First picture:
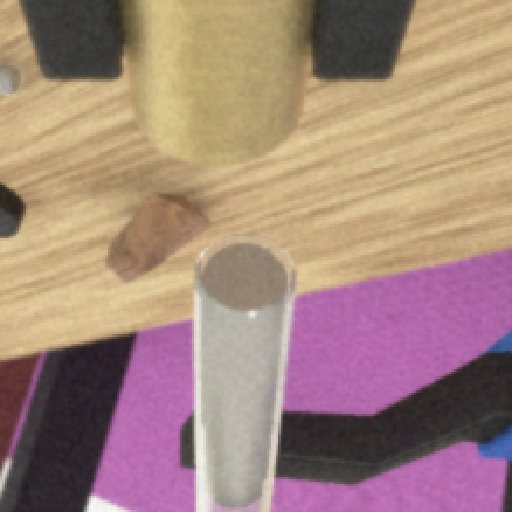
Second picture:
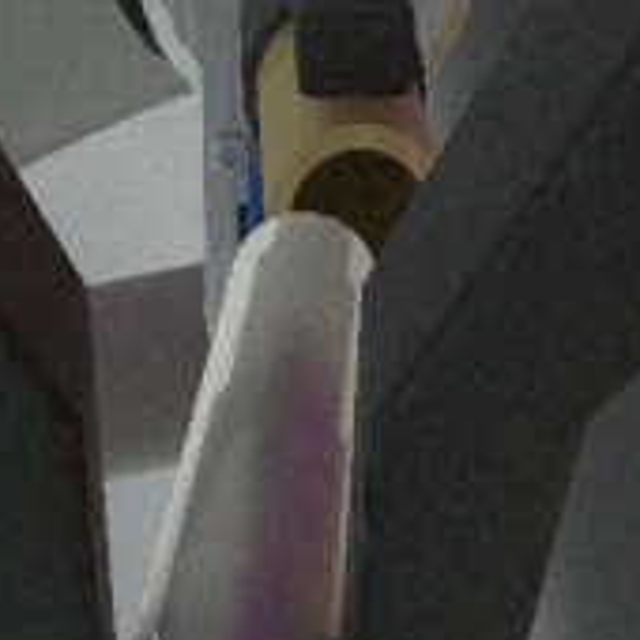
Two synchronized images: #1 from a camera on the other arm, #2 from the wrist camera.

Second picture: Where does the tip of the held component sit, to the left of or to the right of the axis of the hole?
left
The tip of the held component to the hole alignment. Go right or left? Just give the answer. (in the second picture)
right
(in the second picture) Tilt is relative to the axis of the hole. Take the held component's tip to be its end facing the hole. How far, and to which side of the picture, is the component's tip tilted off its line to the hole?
6° to the right
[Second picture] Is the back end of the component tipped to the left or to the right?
left
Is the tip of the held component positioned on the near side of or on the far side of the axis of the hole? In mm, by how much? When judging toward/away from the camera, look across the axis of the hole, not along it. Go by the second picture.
3.8 mm to the near side
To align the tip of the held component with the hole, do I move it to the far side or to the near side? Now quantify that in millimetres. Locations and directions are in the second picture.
3.8 mm to the far side
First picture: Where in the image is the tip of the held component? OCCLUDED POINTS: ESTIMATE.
(245, 271)
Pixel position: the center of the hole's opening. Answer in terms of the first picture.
(217, 93)
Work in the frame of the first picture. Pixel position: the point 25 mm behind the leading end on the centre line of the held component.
(239, 384)
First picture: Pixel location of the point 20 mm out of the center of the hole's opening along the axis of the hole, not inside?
(217, 207)
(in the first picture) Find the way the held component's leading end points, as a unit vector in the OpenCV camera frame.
[0.01, -0.60, -0.80]
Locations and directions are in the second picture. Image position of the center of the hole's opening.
(358, 223)
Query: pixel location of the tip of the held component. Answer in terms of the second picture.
(304, 284)
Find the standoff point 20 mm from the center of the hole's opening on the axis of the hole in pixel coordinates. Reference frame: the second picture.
(374, 305)
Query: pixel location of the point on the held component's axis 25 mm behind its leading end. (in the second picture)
(280, 419)
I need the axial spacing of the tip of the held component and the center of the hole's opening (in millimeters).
23.9
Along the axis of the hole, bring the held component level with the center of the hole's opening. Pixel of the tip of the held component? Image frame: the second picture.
(294, 187)
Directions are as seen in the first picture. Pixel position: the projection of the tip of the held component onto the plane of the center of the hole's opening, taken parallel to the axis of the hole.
(250, 143)
